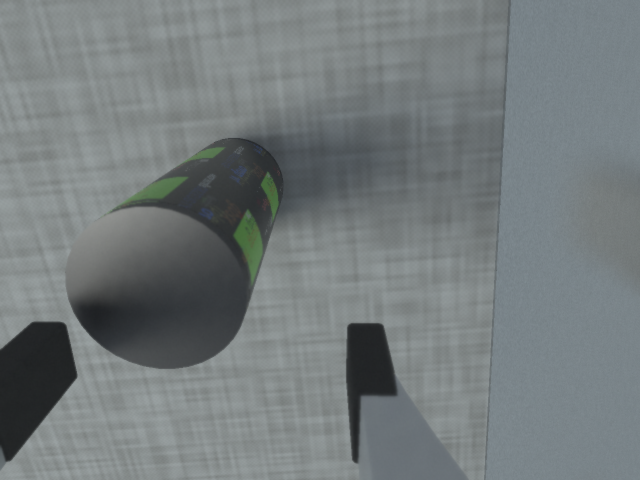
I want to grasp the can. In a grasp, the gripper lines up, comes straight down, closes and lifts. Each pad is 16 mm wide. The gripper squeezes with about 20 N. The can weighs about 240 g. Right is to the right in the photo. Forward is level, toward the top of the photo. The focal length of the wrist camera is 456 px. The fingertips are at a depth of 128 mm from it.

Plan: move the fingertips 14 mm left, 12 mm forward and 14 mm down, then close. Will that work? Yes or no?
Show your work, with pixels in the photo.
Open fingertips: (43, 289) and (297, 290)
Their height above the table: 130 mm
Way in: clear.
The fingers overlap it by 4 mm from their tips.
Width at the pads: 52 mm
Once gripped, the pads press on it head-on.
Weight: about 240 g
Center of mass: (209, 221), 1 mm horizontally from the middle of where it's gripped
The pads can hold that.
Answer: Yes
